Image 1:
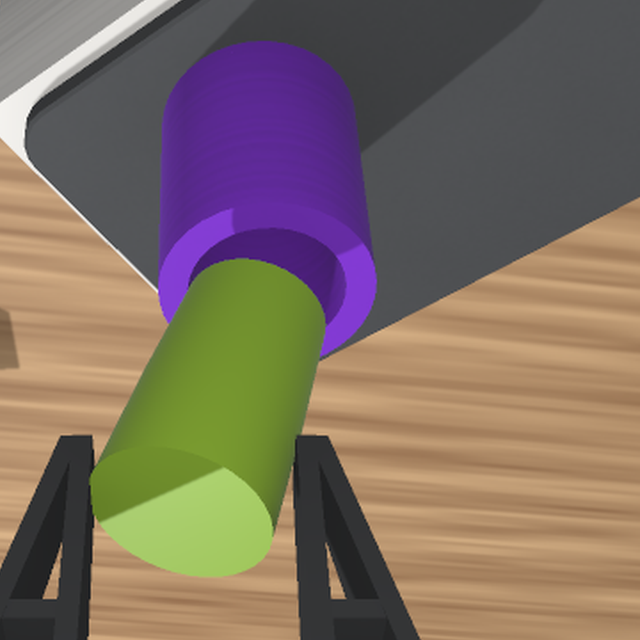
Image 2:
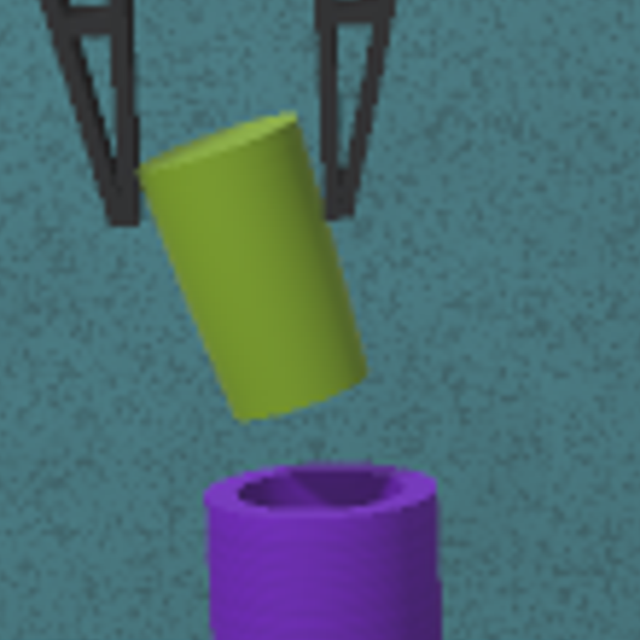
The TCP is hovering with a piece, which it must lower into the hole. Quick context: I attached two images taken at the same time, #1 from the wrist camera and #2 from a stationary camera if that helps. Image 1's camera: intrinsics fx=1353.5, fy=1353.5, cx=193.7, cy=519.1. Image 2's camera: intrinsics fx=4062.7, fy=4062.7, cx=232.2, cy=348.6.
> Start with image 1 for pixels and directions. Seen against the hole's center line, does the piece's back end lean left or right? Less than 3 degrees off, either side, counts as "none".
left
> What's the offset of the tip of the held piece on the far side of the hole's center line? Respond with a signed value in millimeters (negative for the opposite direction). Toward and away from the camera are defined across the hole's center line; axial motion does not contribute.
-5.1
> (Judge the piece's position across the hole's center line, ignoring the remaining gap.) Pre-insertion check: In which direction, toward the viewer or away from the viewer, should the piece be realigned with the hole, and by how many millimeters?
Away from the viewer, 5.1 mm
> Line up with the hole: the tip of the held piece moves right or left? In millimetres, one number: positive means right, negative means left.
1.5
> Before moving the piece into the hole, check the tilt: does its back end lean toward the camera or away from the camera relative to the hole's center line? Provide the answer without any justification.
toward
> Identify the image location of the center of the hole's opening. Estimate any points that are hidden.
[267, 290]
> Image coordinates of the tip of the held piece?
[255, 316]
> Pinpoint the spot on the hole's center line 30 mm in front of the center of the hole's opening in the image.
[276, 481]
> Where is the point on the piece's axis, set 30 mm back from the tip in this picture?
[179, 514]
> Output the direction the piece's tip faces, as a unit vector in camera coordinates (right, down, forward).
[0.28, -0.74, 0.61]
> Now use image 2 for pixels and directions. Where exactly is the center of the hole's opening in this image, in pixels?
[320, 489]
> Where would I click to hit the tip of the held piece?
[301, 394]
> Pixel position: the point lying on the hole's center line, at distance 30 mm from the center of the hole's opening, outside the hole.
[309, 225]
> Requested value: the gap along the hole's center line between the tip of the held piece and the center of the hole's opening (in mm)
9.9 mm
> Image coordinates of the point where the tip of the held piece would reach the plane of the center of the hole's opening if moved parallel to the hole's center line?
[305, 480]
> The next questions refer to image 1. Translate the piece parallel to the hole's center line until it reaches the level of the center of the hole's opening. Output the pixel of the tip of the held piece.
[252, 258]
